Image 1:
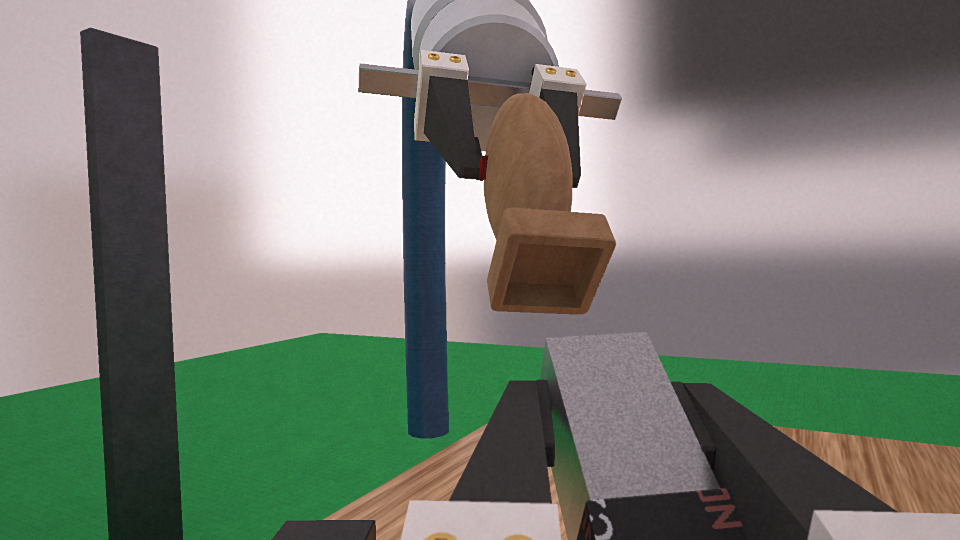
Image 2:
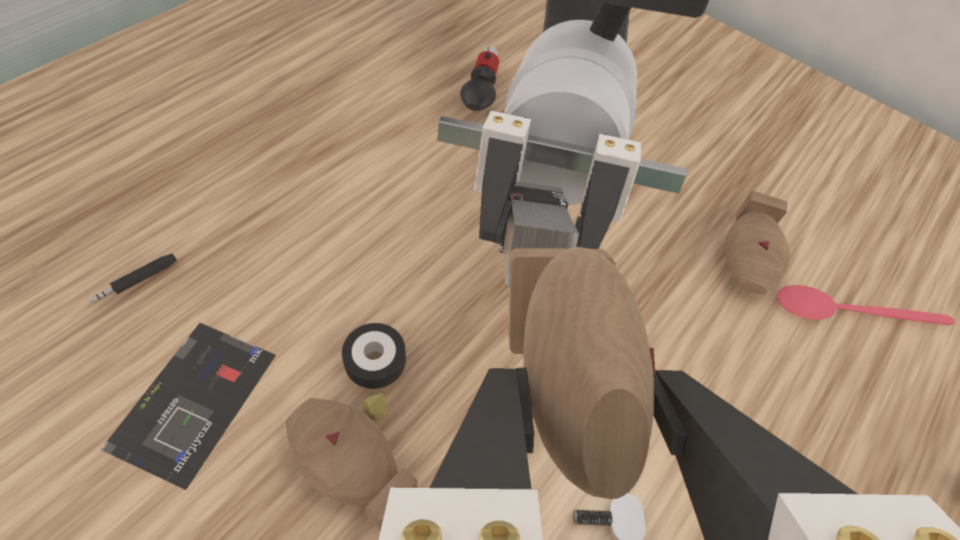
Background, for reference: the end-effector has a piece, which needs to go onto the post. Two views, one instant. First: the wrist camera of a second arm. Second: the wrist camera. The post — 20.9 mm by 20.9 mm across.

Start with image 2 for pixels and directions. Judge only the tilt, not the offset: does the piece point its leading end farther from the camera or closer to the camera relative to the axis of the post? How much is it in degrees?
5° farther
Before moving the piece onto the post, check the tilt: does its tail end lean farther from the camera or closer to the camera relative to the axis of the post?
Closer
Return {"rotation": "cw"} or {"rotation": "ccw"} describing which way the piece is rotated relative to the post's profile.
{"rotation": "ccw"}
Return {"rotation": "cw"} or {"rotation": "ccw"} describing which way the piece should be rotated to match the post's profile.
{"rotation": "cw"}
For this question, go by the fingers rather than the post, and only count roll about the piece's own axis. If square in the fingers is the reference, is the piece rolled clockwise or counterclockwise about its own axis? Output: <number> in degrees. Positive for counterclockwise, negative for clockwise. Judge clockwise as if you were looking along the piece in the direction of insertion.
0
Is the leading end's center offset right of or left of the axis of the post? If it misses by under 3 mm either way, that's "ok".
ok
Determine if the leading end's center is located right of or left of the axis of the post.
Right
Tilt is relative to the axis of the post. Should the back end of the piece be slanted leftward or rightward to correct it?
It should be slanted leftward.
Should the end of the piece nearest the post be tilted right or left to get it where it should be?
right
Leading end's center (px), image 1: (551, 277)
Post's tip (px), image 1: (589, 370)
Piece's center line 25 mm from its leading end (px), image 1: (535, 216)
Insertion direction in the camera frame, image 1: [0.11, 0.62, -0.78]
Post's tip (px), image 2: (541, 259)
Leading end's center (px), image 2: (557, 295)
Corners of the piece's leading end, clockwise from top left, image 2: (509, 248), (608, 248), (602, 341), (507, 340)
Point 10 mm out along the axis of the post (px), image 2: (543, 269)
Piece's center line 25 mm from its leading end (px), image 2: (569, 326)
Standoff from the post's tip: 31.1 mm
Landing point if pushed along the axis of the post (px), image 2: (547, 259)
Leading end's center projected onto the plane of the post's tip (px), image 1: (581, 369)
